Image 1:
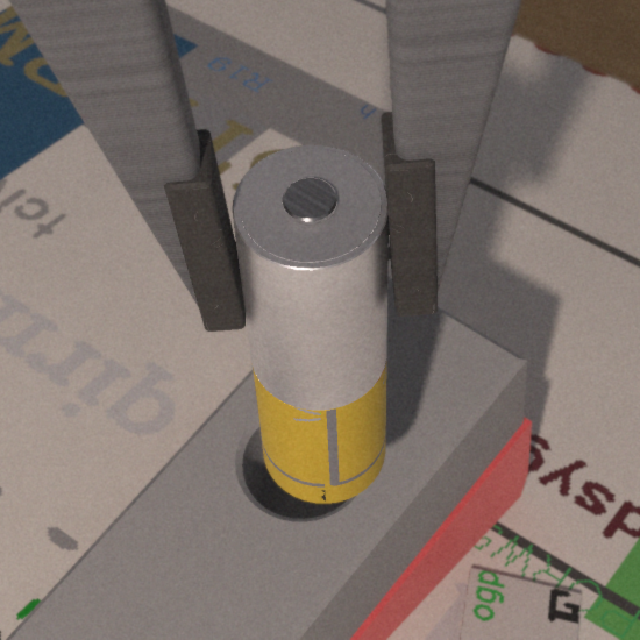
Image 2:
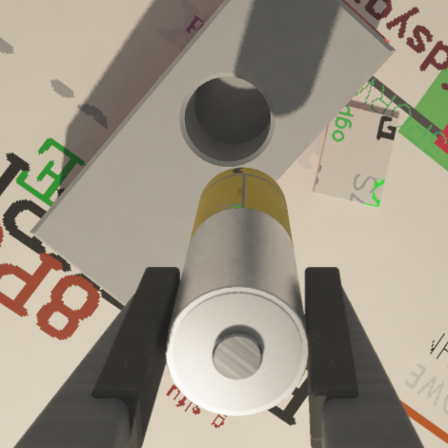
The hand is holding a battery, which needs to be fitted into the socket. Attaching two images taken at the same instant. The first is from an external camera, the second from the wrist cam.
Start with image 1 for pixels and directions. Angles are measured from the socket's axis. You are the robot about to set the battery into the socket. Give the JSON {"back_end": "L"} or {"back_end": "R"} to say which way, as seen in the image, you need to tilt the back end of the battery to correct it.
{"back_end": "L"}

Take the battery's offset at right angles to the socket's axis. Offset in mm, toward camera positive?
16 mm

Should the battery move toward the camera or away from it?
away

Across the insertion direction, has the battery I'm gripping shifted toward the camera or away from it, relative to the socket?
It has shifted toward the camera.

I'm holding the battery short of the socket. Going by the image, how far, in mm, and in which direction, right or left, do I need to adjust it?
4 mm, left
